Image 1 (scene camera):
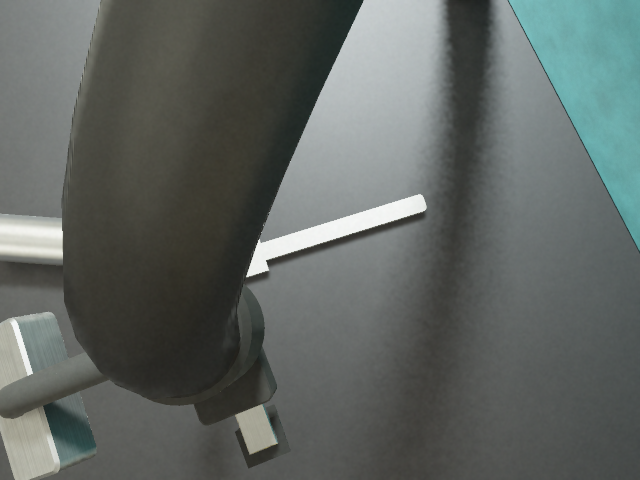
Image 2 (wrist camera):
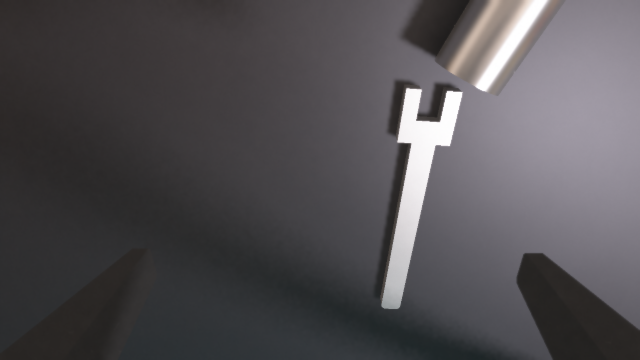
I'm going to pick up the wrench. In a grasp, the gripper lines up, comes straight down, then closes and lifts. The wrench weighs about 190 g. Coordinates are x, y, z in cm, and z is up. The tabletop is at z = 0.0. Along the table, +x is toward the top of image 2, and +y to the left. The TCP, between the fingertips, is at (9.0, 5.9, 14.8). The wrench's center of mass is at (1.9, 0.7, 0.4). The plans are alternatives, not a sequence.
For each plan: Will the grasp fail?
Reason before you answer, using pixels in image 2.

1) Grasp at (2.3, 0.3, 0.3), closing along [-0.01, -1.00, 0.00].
Open fingertips: (339, 196) and (492, 200)
Their height above the table: 0.3 cm
Way in: clear.
The fingers overlap it by 0.5 cm from their tips.
Width at the pads: 1.4 cm
Once gripped, the pads press on it head-on.
Weight: about 190 g
Center of mass: (409, 203), 0.4 cm horizontally from the middle of where it's gripped
The pads can hold that.
Answer: No

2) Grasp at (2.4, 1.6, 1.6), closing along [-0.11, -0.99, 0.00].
Open fingertips: (321, 197) and (478, 215)
Their height above the table: 1.6 cm
Way in: clear.
Between the pads: nothing. They close 0.8 cm short of it.
Answer: Yes

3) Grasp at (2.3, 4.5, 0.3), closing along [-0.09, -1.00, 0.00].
Open fingertips: (278, 189) and (428, 203)
Their height above the table: 0.3 cm
Way in: clear.
The fingers overlap it by 0.6 cm from their tips.
Width at the pads: 1.4 cm
Once gripped, the pads press on it head-on.
Weight: about 190 g
Center of mass: (409, 203), 0.0 cm horizontally from the middle of where it's gripped
The pads can hold that.
Answer: No
